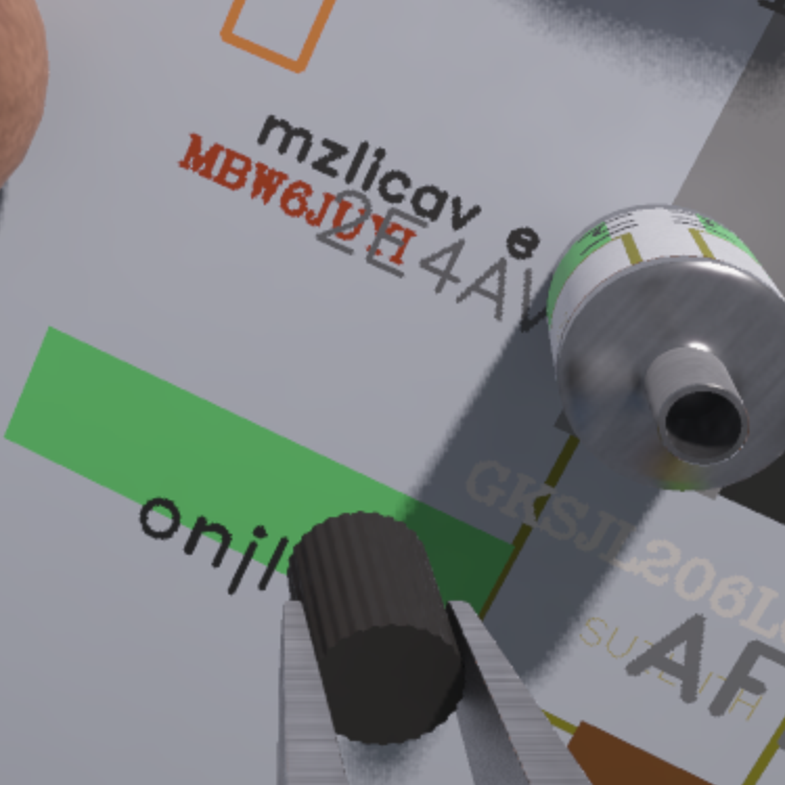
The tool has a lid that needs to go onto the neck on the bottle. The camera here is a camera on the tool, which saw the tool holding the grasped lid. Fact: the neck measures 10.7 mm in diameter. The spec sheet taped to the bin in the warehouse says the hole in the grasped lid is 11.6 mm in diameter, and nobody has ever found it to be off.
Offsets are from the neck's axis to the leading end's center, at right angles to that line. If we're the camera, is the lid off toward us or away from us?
away from us

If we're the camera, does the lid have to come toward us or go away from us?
toward us

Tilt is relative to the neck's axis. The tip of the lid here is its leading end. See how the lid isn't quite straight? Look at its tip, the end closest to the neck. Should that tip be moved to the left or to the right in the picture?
Right

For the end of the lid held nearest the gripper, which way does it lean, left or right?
right

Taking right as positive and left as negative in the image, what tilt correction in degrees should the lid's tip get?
12°

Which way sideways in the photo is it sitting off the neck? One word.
left

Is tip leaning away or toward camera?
toward

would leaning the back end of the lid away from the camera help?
no
